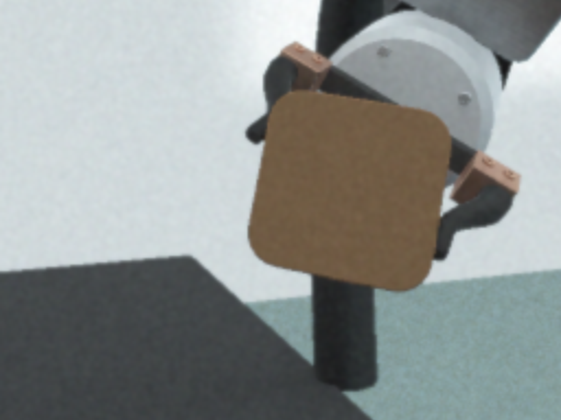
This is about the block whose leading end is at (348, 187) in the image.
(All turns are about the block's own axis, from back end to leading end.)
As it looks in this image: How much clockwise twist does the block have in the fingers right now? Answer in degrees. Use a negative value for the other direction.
-22.6
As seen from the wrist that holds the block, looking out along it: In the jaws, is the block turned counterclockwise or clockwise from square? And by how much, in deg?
22.6° clockwise
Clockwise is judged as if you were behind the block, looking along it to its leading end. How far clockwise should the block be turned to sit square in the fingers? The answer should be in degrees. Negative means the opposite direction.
-22.6
